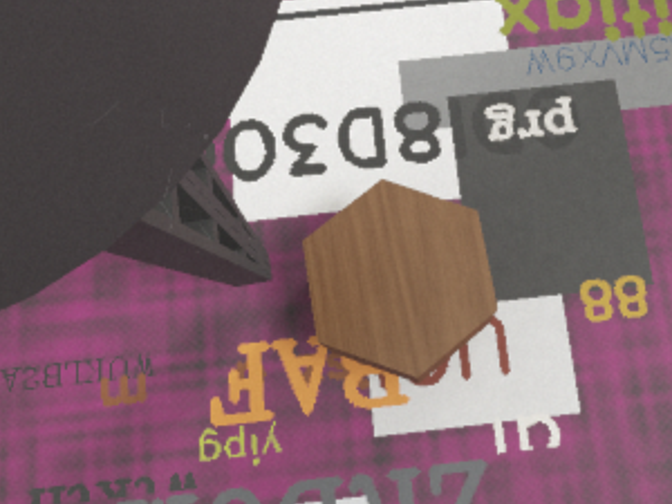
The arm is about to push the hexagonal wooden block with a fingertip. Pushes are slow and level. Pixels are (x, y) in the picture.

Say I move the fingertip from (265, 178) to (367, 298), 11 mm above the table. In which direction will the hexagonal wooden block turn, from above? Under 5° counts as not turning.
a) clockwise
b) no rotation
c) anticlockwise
c
